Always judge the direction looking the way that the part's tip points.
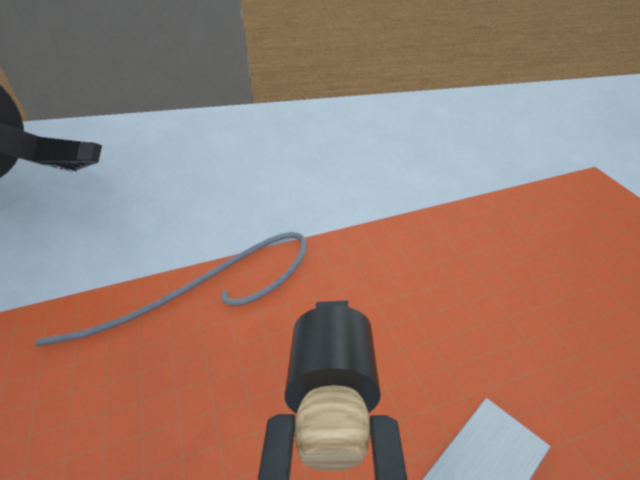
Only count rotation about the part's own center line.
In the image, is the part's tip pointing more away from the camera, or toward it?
away
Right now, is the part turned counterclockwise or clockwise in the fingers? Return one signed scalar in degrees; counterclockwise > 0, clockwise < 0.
+4
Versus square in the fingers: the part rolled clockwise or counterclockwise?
counterclockwise
